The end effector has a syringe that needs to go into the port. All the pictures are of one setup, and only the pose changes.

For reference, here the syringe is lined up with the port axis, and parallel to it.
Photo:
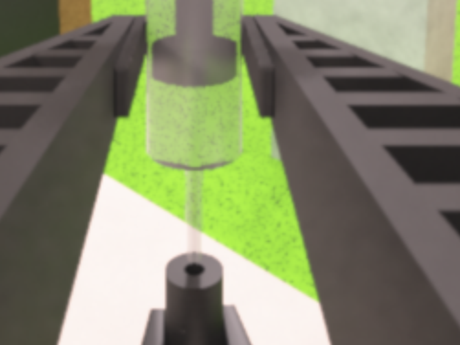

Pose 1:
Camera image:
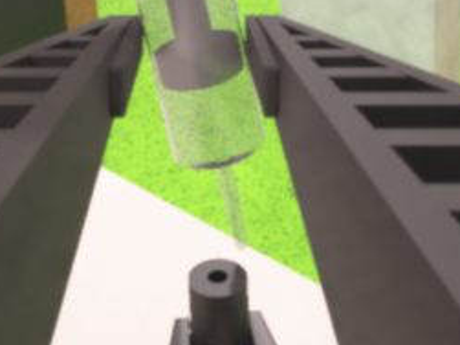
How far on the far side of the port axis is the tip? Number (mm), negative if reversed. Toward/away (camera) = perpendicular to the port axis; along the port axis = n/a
6
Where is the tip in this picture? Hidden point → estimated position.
(242, 245)
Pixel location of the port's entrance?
(217, 276)
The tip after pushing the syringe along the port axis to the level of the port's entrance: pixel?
(242, 257)
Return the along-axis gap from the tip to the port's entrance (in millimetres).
3 mm
